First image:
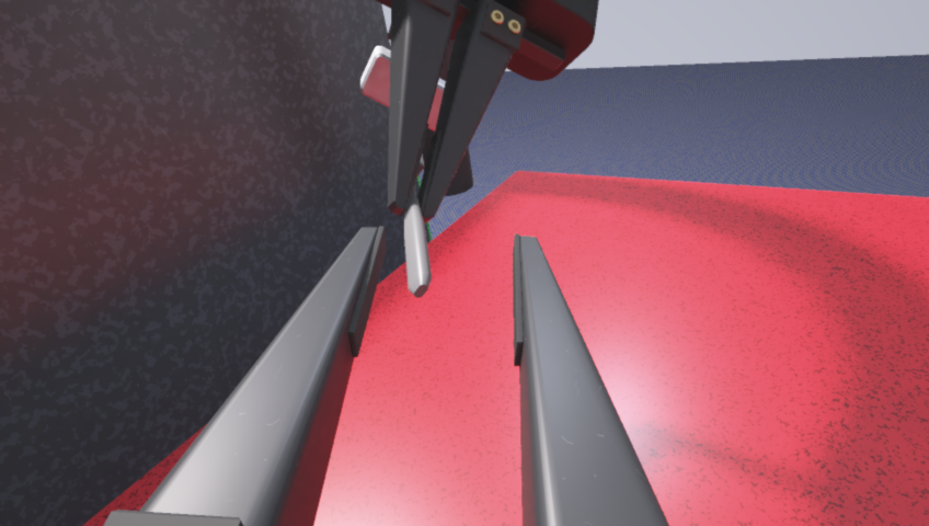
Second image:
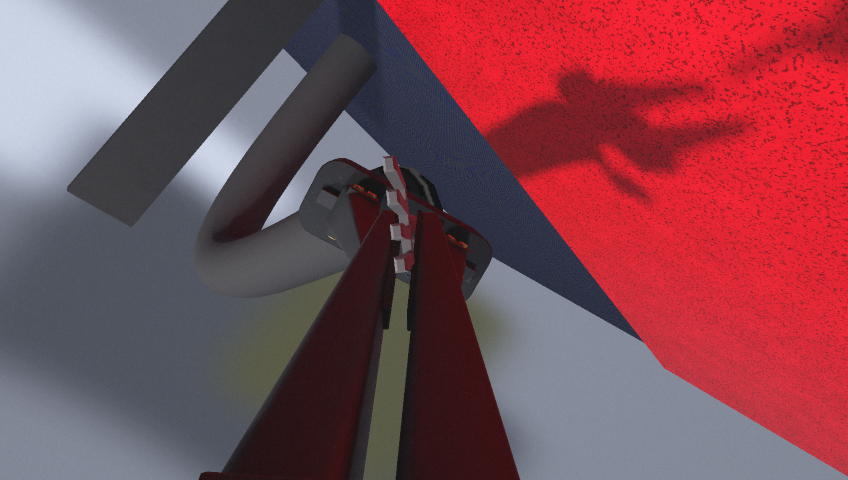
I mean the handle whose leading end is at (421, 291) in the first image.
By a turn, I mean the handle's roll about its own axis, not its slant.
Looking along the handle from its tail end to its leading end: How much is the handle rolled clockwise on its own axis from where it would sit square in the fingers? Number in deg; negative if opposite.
-10
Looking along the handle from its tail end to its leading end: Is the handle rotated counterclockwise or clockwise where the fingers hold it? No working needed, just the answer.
Counterclockwise
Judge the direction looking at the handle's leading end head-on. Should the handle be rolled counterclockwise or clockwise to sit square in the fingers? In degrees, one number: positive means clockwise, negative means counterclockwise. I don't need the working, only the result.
-10
